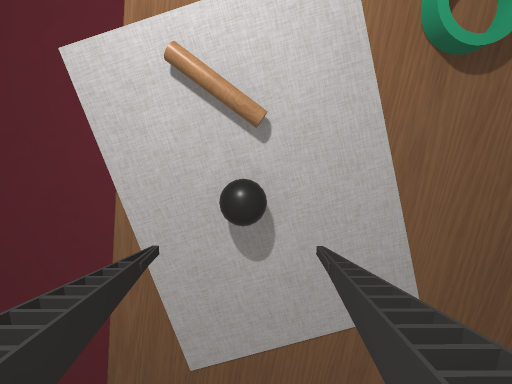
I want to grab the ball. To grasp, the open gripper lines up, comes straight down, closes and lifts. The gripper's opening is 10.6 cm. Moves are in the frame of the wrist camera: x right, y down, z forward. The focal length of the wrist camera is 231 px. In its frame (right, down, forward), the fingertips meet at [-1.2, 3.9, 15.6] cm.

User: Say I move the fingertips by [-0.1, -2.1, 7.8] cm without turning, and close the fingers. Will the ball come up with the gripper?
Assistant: No

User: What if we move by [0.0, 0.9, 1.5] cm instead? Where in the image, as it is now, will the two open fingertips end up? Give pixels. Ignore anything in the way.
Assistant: [167, 257] and [311, 257]

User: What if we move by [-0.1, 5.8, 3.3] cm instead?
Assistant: [174, 310] and [304, 310]

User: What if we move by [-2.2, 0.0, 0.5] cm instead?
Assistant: [130, 248] and [282, 248]

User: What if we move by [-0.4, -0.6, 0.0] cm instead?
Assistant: [152, 241] and [309, 241]

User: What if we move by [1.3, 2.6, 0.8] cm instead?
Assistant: [182, 284] and [331, 284]

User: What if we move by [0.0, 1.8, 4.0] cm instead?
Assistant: [179, 259] and [304, 259]

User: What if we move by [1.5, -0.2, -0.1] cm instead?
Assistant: [181, 247] and [338, 247]
